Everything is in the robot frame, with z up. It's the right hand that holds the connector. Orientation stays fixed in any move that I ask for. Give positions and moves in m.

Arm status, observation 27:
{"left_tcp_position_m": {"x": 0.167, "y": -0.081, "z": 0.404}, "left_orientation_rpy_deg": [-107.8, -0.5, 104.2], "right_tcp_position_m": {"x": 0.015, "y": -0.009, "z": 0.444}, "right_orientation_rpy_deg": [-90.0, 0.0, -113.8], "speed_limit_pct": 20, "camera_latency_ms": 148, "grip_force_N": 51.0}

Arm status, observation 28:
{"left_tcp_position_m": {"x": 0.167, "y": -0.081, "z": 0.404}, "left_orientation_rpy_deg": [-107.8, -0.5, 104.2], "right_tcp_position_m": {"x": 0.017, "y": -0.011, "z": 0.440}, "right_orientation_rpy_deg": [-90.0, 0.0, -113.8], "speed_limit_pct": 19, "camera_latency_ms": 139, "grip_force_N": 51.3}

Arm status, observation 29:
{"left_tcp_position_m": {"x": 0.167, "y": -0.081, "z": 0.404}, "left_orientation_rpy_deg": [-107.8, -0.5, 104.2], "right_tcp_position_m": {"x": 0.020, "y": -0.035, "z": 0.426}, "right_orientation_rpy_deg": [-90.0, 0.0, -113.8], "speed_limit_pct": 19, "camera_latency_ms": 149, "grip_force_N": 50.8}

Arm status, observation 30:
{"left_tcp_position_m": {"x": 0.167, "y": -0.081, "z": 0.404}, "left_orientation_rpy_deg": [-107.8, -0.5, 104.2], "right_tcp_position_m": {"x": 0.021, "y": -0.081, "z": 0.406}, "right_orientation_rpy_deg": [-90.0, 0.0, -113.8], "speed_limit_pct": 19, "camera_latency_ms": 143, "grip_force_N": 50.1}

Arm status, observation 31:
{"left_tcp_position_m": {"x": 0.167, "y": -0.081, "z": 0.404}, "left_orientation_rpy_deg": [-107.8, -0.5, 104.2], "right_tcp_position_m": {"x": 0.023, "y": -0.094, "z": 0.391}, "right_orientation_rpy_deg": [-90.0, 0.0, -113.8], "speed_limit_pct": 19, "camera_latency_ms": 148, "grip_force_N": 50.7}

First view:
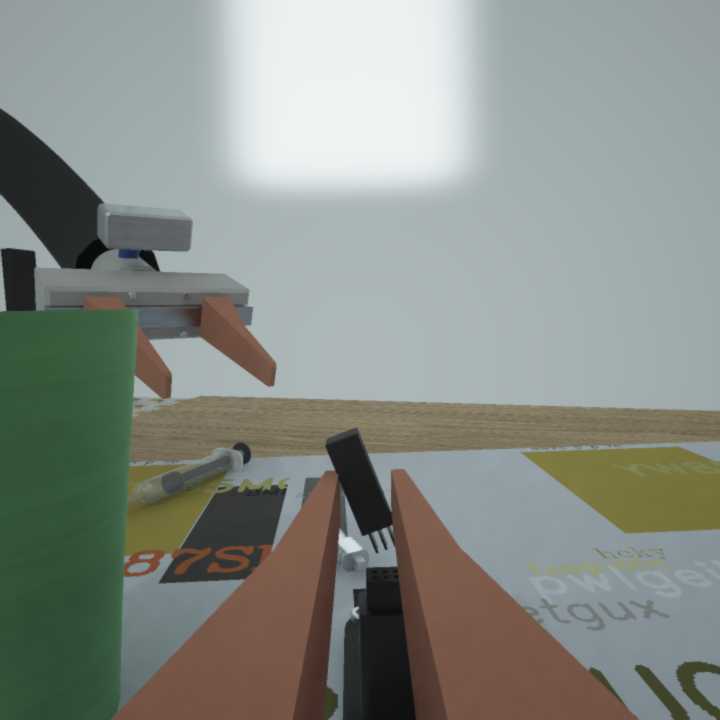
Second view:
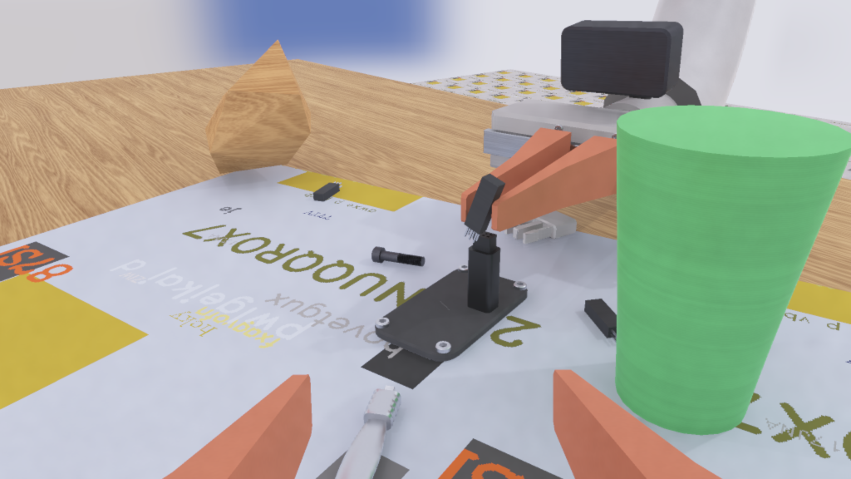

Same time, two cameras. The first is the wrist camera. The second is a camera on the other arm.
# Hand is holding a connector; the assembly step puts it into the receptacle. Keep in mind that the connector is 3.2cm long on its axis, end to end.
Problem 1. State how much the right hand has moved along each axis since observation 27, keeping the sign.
{"x": 0.008, "y": -0.085, "z": -0.053}
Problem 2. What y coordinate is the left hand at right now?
-0.081 m
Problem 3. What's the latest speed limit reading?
19%
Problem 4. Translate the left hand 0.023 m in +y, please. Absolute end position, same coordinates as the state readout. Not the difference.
{"x": 0.167, "y": -0.058, "z": 0.404}
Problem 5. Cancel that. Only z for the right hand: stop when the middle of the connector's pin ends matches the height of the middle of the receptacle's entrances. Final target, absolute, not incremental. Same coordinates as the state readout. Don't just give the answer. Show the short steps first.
Now at {"x": 0.023, "y": -0.094, "z": 0.391}
Move by {"x": 0.000, "y": 0.000, "z": -0.002}
x: 0.023 + 0.000 = 0.023
y: -0.094 + 0.000 = -0.094
z: 0.391 - 0.002 = 0.389
=> {"x": 0.023, "y": -0.094, "z": 0.389}
